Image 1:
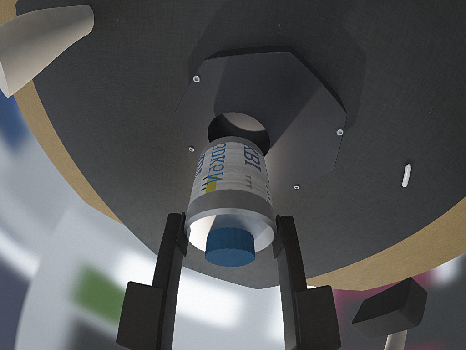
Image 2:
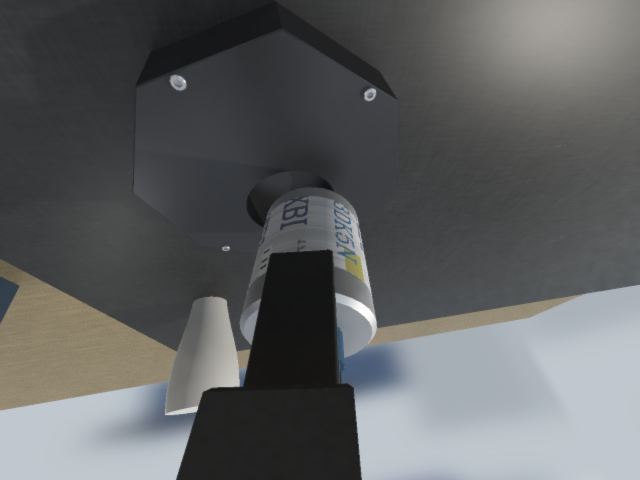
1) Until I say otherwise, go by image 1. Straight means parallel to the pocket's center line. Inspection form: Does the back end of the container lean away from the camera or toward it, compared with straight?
The back end leans 13° toward the camera.

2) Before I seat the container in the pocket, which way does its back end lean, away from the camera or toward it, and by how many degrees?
Toward the camera, by 13 degrees.

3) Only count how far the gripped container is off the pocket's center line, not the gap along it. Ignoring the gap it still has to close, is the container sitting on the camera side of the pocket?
No

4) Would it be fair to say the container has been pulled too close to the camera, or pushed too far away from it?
pushed

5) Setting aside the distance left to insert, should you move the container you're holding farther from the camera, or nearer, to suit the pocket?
Nearer

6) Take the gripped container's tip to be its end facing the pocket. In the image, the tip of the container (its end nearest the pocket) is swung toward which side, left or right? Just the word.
left

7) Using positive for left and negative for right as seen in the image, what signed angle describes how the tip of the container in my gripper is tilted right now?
12°
